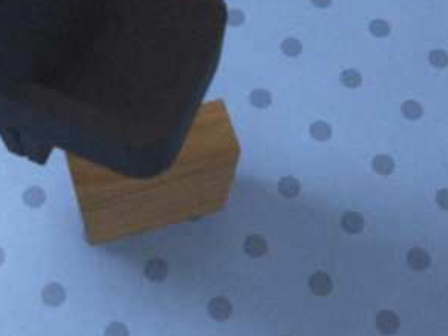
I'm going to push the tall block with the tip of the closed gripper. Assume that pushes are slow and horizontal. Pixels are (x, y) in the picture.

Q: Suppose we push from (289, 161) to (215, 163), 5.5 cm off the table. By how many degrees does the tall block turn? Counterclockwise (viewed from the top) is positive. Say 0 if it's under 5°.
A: 0
